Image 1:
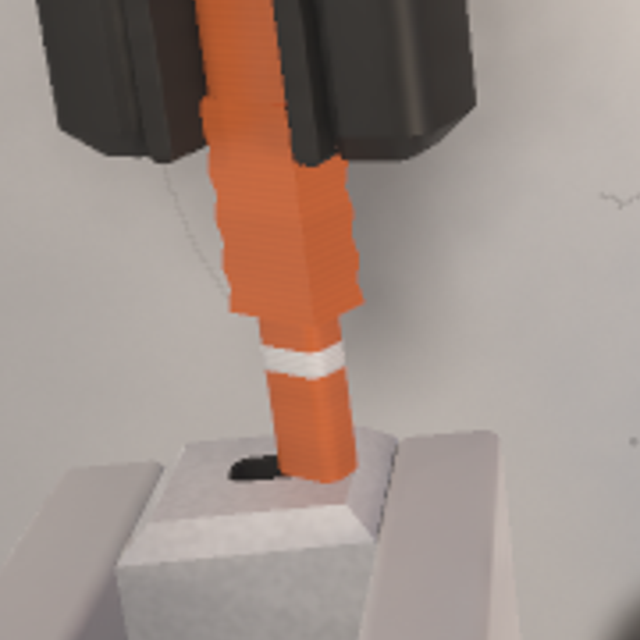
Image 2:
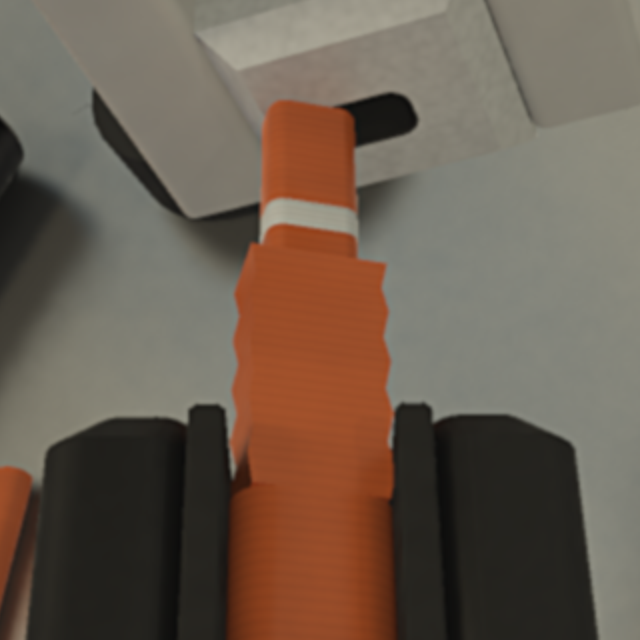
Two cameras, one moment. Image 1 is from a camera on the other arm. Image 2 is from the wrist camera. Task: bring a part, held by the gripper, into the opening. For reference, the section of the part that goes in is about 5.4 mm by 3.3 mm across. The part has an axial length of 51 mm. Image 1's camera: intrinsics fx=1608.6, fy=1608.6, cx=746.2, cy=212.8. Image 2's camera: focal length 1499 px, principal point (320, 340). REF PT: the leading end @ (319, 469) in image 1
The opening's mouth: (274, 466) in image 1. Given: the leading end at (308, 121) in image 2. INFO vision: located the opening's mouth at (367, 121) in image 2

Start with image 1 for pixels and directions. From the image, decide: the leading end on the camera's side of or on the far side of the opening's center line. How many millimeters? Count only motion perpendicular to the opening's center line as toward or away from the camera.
Camera's side, 2.1 mm

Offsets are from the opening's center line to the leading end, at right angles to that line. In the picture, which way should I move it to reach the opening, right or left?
left

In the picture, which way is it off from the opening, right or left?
right

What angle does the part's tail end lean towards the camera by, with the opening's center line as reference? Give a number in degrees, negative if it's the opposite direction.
0.0

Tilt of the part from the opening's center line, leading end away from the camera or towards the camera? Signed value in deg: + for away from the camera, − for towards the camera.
0.0

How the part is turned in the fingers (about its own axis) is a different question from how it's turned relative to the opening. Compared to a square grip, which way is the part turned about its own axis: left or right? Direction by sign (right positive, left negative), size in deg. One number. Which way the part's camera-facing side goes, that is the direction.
-14.3

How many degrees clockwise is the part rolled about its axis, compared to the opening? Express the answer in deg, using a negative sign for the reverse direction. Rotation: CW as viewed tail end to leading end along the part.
35.0

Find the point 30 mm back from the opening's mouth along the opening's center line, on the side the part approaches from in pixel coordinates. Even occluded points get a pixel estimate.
(212, 44)

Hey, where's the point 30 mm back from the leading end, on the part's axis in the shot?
(260, 42)

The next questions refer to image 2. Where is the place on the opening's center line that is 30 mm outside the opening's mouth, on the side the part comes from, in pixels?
(384, 568)

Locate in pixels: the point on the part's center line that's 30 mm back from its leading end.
(311, 570)

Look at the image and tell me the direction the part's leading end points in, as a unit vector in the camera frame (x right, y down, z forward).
[-0.01, -0.82, 0.57]

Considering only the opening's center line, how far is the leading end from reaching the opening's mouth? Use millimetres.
0.2 mm

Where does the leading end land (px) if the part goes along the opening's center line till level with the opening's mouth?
(308, 119)

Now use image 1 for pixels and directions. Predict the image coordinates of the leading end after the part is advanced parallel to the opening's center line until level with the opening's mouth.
(319, 471)
